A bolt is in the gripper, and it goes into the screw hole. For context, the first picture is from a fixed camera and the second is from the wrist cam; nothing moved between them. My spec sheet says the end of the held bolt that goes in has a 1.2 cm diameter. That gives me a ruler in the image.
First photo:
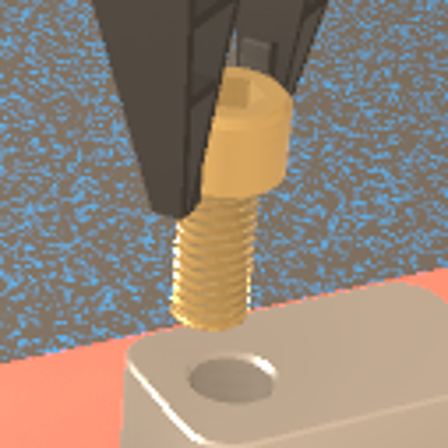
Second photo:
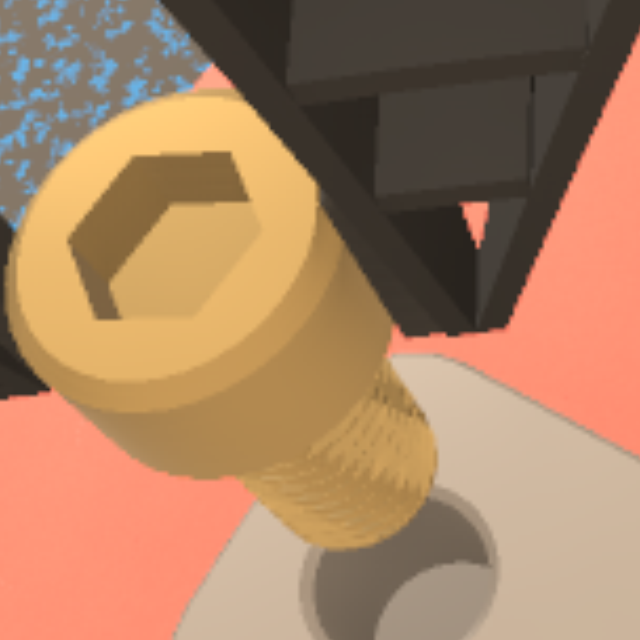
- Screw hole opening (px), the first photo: (231, 376)
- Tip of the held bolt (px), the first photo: (208, 312)
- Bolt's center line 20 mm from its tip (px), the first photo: (219, 193)
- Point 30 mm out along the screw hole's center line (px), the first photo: (248, 202)
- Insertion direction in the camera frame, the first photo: [-0.06, 0.76, 0.65]
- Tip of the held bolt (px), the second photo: (354, 469)
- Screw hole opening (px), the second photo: (397, 578)
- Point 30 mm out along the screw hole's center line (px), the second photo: (263, 428)
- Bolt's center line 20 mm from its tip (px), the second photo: (260, 354)
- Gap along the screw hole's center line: 10 mm
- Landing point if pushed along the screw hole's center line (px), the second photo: (393, 516)
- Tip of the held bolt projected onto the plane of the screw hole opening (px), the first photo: (204, 368)
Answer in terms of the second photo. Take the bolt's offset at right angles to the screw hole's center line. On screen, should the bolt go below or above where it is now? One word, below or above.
below
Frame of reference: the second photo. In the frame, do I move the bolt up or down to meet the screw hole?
down
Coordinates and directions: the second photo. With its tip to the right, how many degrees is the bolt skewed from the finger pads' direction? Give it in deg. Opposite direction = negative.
0
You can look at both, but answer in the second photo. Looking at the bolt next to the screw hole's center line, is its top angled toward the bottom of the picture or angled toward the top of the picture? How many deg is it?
0 degrees
